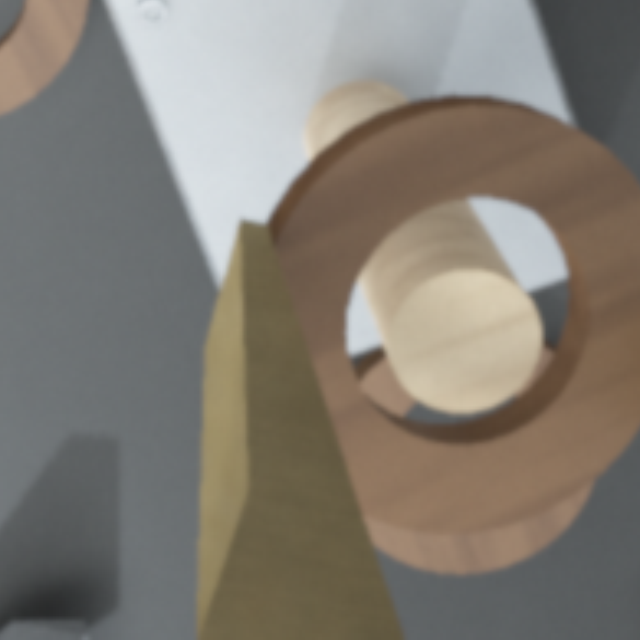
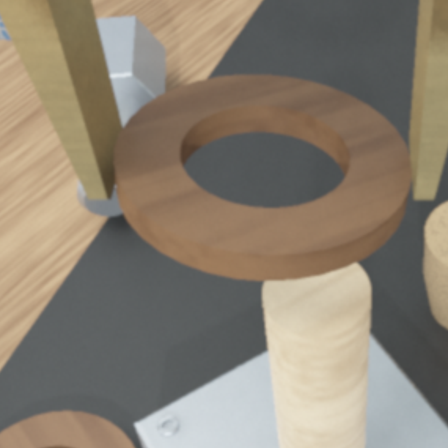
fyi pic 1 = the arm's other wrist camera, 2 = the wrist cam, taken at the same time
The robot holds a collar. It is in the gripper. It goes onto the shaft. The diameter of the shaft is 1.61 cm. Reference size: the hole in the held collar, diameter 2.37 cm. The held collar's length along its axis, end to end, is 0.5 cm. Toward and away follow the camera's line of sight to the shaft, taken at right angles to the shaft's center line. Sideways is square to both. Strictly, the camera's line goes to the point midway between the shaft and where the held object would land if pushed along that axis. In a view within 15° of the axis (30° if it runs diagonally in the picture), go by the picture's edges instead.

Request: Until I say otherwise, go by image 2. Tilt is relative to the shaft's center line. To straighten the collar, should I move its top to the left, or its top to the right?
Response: Top to the left
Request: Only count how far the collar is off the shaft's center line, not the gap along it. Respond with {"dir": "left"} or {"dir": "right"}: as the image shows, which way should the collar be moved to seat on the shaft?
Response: {"dir": "right"}
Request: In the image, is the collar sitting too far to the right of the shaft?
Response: No
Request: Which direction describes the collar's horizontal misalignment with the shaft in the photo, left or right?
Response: Left
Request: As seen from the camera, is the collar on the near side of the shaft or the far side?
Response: far
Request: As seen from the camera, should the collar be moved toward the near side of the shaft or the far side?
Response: near
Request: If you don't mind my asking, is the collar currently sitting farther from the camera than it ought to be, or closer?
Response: farther
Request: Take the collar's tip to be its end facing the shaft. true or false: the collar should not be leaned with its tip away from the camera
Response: false
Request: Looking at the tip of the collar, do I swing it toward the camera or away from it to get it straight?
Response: Away
